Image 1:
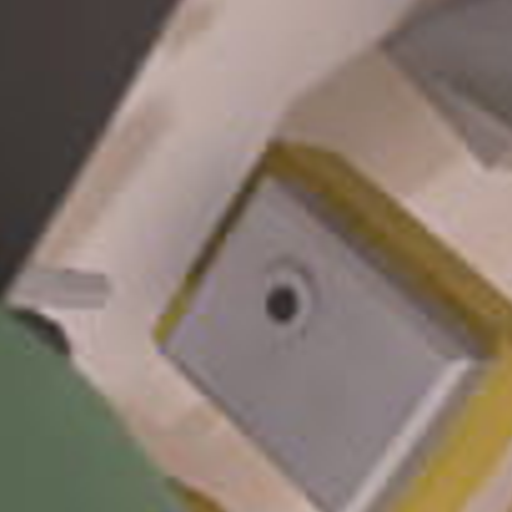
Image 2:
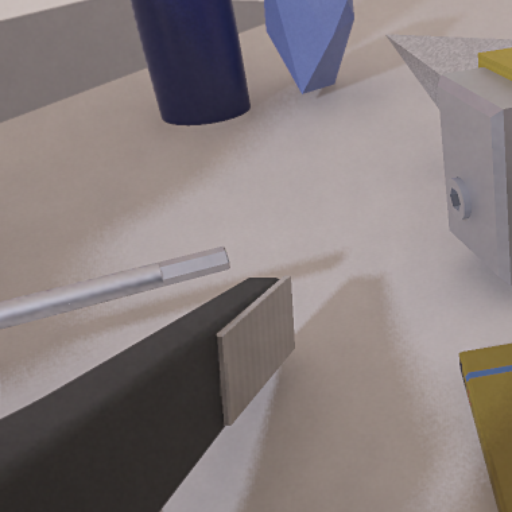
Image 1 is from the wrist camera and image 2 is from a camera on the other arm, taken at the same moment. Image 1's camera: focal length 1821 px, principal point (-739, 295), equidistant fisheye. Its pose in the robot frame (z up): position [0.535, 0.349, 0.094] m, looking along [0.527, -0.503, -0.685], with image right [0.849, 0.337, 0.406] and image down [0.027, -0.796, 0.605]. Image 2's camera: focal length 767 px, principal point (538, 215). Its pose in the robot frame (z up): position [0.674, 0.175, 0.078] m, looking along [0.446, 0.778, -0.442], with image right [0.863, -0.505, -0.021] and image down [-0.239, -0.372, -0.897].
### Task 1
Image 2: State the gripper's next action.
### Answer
It's lined up and straight, so slide it straight in.
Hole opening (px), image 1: (282, 304)
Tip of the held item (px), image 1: (96, 290)
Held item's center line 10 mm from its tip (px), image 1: (38, 286)
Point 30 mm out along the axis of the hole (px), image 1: (151, 297)
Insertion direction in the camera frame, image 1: [0.85, 0.03, 0.53]
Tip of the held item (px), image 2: (227, 257)
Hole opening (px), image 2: (455, 199)
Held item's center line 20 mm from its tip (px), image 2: (90, 292)
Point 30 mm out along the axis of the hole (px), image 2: (293, 240)
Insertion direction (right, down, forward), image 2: [0.86, -0.24, 0.45]
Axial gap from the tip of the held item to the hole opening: 40.7 mm
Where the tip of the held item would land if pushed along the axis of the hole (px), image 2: (454, 199)
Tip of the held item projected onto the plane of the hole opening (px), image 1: (282, 301)
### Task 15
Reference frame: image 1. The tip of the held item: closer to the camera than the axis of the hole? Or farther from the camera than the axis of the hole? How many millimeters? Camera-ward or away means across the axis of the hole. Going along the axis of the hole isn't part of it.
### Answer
0.0 mm
